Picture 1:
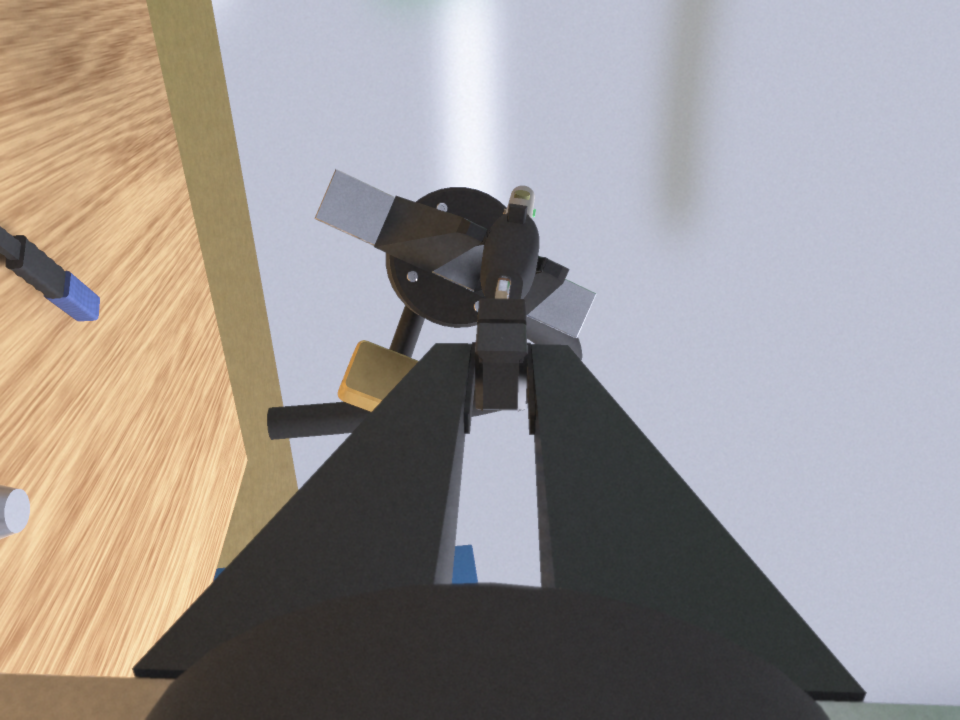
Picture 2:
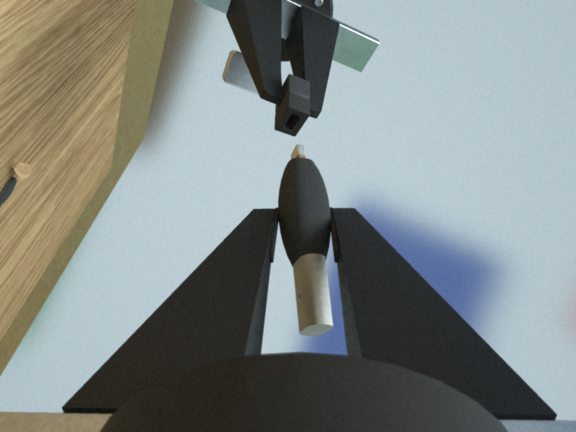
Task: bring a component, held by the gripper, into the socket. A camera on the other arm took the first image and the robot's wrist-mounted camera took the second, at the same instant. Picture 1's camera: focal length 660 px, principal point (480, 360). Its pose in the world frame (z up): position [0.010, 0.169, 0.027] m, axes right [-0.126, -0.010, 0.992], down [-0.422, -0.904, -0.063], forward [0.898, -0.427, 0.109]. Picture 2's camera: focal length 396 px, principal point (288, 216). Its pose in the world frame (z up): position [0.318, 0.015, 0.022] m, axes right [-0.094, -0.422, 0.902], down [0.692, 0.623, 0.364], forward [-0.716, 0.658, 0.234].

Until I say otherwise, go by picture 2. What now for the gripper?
Tilt the component's tail end 5° left and 2° toward the camera, pivoting on its tip. Roll it 6° clockwise, as seen from its tail end. Shift the component 2.5 mm left and 7.0 mm away from the camera. Then slide it straight in.

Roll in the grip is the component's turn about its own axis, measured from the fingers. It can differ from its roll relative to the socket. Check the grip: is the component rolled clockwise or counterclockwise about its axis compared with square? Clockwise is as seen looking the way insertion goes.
clockwise

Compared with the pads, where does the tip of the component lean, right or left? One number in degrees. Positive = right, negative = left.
-5

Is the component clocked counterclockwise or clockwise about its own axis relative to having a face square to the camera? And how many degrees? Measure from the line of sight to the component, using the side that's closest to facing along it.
clockwise, 24°

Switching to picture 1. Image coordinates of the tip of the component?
(500, 303)

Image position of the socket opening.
(501, 326)

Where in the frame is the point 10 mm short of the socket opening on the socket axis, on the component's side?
(502, 305)

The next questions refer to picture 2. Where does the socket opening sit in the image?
(291, 122)

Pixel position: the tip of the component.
(297, 150)

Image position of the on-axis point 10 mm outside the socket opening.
(291, 138)

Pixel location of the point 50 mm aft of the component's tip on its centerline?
(308, 262)

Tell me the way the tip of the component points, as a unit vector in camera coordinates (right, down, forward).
[-0.07, -0.86, 0.51]

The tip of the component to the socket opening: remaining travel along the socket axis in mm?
23.5 mm

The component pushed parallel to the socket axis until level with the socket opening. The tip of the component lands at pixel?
(297, 111)

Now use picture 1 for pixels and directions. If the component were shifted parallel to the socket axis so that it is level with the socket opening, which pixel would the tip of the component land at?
(499, 351)
